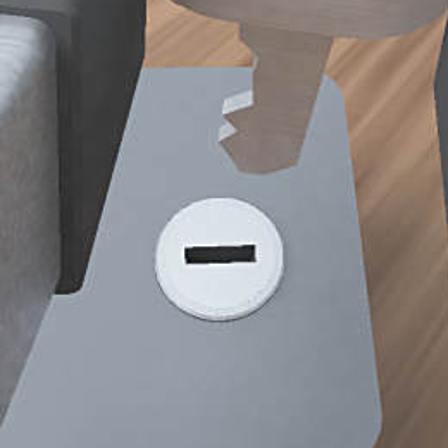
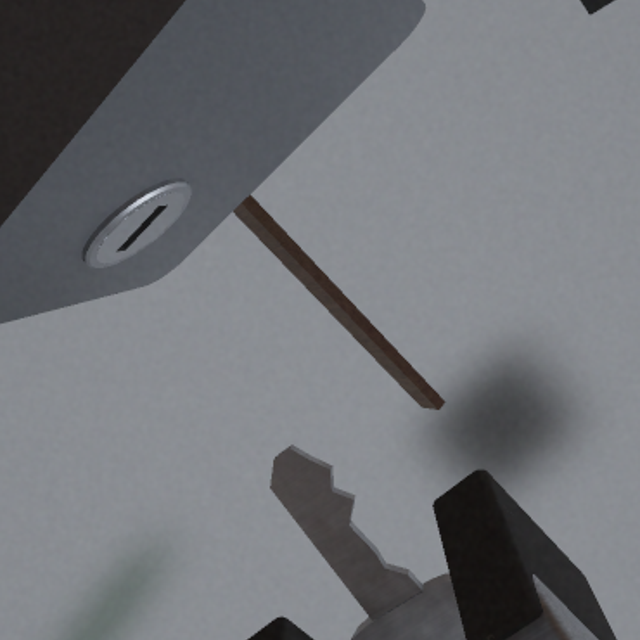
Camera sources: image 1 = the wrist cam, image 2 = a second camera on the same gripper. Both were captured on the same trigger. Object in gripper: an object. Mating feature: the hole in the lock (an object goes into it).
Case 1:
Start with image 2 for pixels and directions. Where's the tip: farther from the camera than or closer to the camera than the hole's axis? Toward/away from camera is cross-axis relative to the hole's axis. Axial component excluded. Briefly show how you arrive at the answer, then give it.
Image 2: tip at x=283, y=451, hole at x=141, y=228
Image 1: tip at x=252, y=166, hole at x=220, y=254
Let g be the gap along the axis, d the offset away from image 2's camera, and s the offset to the right in image 2
s ≈ -4.1 mm
In image 2 it looks 33.3 mm out along the axis: 0.96 g + 0.28 d + 0.01 s = 33.3
In image 1 it looks 9.5 mm out along the axis: 0.42 g + 0.86 d + 0.3 s = 9.5
Solving: g = 36.3 mm, d = -5.2 mm
Final answer: Closer
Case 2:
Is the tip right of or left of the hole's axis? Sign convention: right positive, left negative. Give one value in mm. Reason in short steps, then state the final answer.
Tip at x=283, y=451, hole at x=141, y=228
Gap along the axis ≈ 36.2 mm
Pushed straight in, it lands at x=109, y=237
Its miss has a component of 30.3 px left
Scale that way ≈ 7.41 px/mm
Offset = 30.3 / 7.41 = 4.1 mm
Final answer: -4.1
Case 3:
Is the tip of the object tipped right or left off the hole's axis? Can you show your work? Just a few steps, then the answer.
Tip at x=283, y=451
30 mm back along its center line: x=410, y=618
If it were straight, that would be at x=416, y=616
The difference has a component of 6.3 px left
At about 7.06 px/mm, that's 6.3 / 7.06 = 0.9 mm
Its rear end leans asin(0.9 / 30) = 2° that way, so its tip points right
Final answer: Right
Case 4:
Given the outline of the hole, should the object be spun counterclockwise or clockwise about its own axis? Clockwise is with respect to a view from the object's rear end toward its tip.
Counterclockwise
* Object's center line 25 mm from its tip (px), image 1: x=284, y=30
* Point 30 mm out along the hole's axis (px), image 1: x=235, y=143
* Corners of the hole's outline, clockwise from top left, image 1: x=184, y=247, x=255, y=244, x=256, y=262, x=184, y=265
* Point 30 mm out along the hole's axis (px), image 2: x=277, y=398
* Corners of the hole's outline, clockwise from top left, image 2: x=158, y=205, x=168, y=204, x=125, y=250, x=115, y=251
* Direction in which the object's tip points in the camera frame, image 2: [-0.59, -0.80, -0.13]
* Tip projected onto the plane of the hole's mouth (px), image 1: x=230, y=300
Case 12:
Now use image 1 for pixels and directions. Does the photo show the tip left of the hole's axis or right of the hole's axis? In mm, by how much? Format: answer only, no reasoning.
Right, 2.3 mm
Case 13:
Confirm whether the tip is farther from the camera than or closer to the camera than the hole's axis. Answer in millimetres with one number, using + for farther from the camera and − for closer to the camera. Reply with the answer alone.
-6.1
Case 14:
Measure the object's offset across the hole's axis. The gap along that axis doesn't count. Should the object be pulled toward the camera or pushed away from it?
pushed
